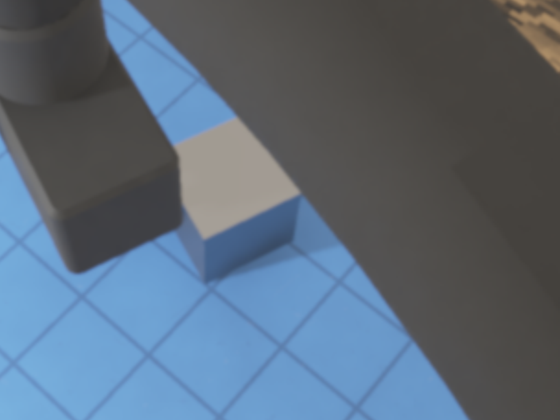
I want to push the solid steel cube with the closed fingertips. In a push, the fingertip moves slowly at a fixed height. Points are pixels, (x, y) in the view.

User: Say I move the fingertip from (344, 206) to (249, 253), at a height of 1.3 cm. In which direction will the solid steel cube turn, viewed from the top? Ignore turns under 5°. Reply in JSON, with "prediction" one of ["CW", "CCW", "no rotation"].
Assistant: {"prediction": "CW"}
